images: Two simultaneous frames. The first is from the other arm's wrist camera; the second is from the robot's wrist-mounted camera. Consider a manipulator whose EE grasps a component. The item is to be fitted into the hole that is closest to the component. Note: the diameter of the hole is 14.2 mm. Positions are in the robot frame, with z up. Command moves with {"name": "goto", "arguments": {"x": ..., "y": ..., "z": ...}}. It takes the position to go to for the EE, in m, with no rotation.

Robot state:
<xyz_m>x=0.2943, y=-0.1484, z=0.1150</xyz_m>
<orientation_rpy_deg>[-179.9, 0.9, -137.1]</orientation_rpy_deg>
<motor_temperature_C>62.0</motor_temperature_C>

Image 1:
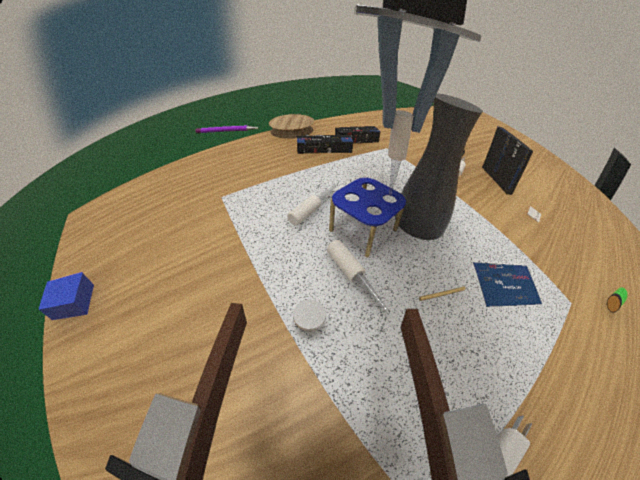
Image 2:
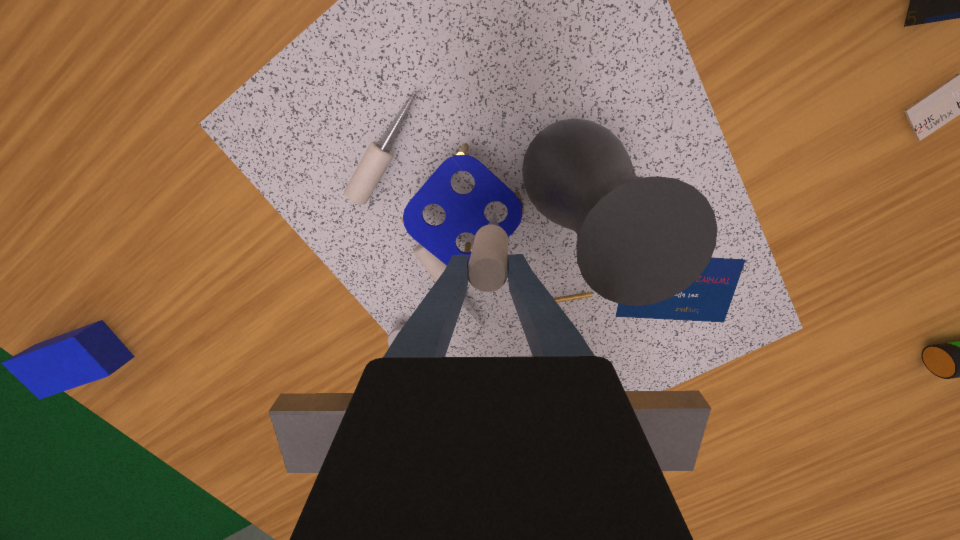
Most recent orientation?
[-179.9, 0.9, -137.1]
